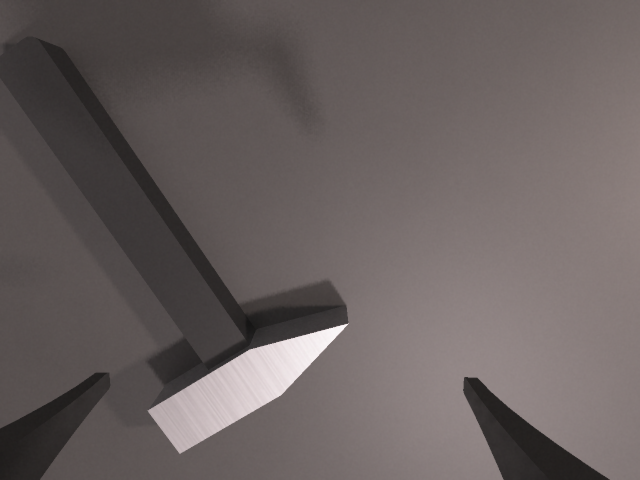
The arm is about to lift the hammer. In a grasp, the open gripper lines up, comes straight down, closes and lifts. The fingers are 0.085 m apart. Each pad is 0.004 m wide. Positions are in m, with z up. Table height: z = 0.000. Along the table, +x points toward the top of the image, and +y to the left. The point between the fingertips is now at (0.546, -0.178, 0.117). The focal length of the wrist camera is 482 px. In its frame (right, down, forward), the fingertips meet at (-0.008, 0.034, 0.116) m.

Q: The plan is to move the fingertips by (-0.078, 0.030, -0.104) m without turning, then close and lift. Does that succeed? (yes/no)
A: no

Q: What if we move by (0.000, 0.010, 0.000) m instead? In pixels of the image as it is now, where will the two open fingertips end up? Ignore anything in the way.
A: (69, 378) and (422, 383)

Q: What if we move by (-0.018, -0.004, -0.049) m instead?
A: (190, 362) and (434, 365)

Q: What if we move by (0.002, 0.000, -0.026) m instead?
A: (149, 332) and (439, 335)
